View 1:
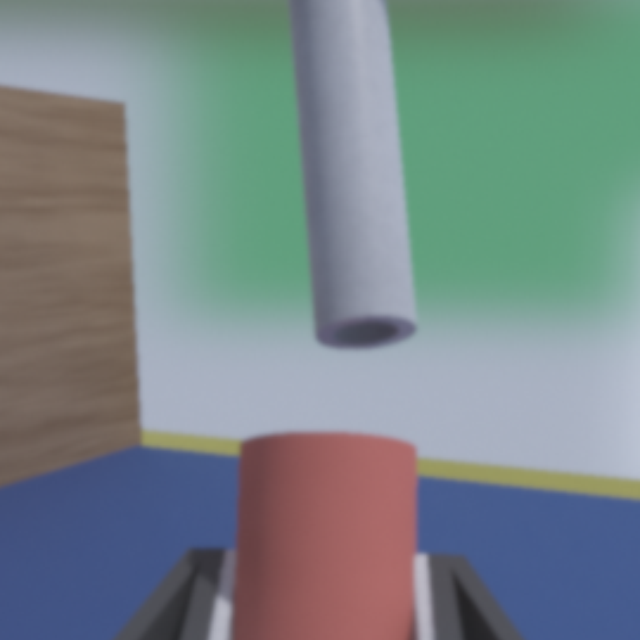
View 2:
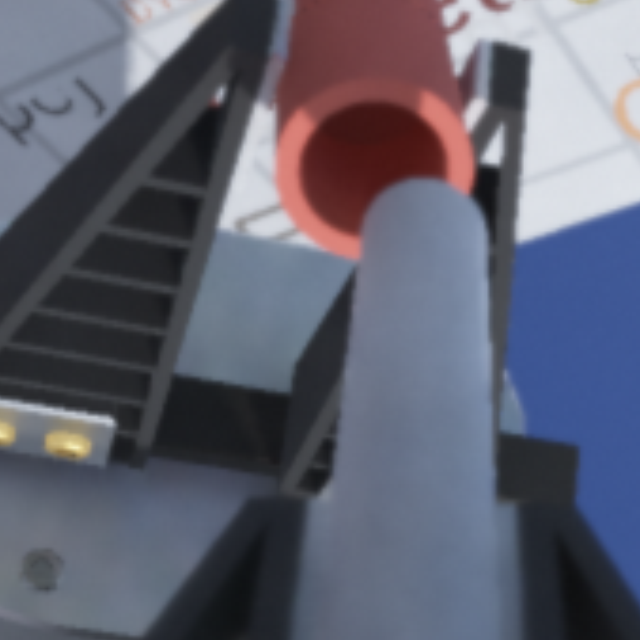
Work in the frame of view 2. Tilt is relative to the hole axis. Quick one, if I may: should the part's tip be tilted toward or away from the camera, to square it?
Toward

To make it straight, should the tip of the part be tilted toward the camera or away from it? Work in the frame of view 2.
The tip should be tilted 5° toward the camera.

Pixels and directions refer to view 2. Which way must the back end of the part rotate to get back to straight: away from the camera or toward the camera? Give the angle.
Away from the camera, 5°

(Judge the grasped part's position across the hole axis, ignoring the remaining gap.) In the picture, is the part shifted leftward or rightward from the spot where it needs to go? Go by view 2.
It's shifted rightward.

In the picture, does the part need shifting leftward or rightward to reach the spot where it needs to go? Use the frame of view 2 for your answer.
It needs shifting leftward.

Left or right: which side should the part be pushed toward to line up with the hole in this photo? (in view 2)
left

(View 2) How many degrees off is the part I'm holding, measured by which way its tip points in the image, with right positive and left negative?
4°
